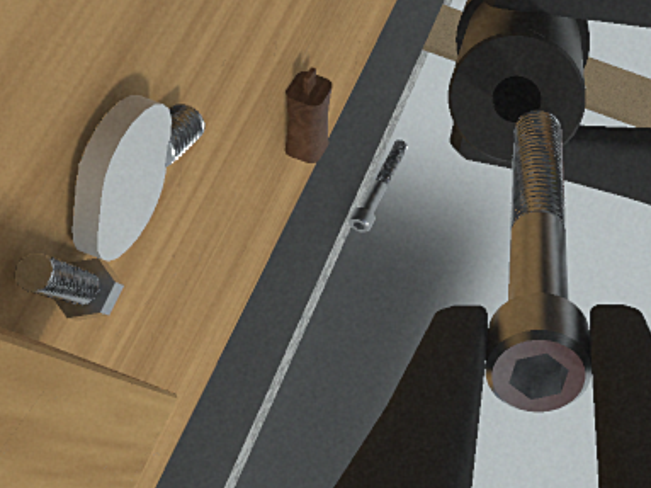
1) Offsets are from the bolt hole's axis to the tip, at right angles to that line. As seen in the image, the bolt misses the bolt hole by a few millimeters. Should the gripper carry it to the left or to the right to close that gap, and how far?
To the left, 3.0 mm
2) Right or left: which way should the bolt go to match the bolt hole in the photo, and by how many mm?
Left, 3.0 mm
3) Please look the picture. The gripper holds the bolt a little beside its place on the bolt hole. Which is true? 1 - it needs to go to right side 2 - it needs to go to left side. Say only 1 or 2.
2
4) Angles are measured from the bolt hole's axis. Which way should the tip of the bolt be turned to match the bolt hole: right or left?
Right
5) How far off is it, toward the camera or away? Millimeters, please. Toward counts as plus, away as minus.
-2.0 mm
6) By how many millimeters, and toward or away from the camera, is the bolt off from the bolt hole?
2.0 mm away from the camera.
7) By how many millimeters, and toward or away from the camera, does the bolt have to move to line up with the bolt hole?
2.0 mm toward the camera.
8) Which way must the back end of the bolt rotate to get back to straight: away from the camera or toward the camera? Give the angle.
Toward the camera, 9°
